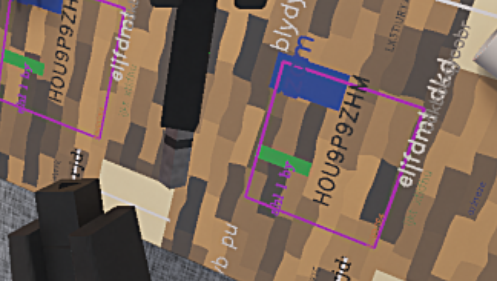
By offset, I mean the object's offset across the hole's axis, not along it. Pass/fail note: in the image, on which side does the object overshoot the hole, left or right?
Right
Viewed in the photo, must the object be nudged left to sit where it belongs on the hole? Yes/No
Yes
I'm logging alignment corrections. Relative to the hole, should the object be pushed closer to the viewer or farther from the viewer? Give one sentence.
It should be pushed farther from the viewer.
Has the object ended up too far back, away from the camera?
No
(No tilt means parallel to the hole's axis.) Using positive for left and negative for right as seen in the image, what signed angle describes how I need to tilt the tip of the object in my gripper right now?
-16°
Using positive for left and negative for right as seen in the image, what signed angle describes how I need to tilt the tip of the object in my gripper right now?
-16°
